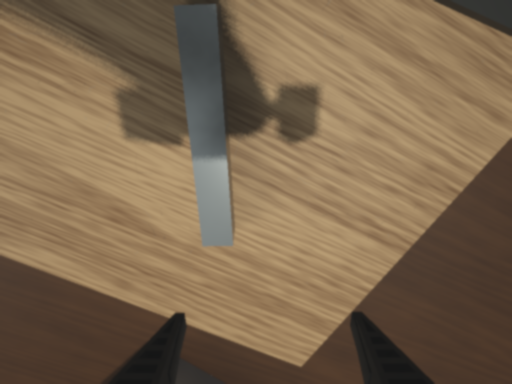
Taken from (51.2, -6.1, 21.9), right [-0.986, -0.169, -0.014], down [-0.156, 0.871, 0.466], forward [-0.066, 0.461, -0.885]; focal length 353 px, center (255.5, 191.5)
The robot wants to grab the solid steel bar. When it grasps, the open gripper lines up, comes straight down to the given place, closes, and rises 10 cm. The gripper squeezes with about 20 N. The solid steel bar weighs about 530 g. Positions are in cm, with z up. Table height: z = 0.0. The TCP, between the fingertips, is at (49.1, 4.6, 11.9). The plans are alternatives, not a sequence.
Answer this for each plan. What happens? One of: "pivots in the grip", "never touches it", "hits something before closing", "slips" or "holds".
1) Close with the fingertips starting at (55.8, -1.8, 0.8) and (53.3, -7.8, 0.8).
slips
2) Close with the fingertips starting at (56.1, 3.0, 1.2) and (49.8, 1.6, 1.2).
holds
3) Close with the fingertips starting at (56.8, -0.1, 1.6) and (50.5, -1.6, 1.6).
holds
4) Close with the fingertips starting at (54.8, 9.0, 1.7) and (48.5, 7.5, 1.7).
pivots in the grip
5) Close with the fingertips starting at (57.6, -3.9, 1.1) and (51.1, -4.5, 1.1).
pivots in the grip
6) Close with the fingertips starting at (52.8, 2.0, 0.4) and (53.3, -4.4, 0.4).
hits something before closing
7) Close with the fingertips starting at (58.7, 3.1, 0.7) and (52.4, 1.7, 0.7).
hits something before closing
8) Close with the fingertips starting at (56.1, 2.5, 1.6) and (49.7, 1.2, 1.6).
holds
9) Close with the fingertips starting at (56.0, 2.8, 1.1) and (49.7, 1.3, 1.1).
holds
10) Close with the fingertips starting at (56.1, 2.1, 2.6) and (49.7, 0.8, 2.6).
never touches it
